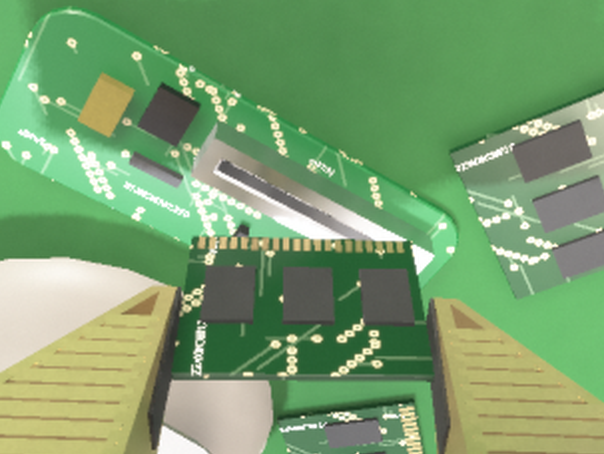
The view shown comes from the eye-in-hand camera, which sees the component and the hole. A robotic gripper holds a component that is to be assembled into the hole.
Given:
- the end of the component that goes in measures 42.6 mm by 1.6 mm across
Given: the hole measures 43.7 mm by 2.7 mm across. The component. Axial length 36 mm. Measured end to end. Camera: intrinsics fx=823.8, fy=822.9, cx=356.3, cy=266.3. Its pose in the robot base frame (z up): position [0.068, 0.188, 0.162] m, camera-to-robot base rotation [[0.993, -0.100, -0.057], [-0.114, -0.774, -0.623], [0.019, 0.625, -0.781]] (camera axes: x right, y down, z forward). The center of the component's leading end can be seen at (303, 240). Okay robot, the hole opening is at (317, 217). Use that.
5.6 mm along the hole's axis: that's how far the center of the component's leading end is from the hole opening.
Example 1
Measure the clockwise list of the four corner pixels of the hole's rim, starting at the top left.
(222, 161), (409, 260), (402, 268), (216, 171)
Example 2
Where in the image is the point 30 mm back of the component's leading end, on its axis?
(304, 353)
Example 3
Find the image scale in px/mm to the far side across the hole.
4.1
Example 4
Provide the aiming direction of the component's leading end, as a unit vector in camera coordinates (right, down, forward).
[-0.06, -0.65, 0.76]
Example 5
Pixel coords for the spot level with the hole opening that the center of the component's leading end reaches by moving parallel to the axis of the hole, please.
(304, 224)
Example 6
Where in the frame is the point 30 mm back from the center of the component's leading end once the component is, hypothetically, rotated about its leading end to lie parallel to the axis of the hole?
(297, 348)
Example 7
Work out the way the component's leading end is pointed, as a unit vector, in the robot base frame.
[-0.03, 0.04, -1.00]
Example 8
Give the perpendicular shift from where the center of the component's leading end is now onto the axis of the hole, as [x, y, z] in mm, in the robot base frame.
[2.8, 1.2, 0.0]
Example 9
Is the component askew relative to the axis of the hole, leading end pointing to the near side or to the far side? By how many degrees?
Near side, 2 degrees
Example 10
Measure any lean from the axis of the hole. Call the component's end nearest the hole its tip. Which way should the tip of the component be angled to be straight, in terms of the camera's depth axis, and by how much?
Away from the camera, 2°
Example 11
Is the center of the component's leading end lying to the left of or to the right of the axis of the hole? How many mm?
Left, 2.5 mm
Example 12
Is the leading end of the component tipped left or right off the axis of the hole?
Left
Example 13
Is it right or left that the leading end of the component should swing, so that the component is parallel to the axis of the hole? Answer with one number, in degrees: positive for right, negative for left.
2
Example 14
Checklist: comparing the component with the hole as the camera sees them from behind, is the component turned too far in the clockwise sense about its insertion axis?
No
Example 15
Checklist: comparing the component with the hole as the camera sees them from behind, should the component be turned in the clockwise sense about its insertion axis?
Yes
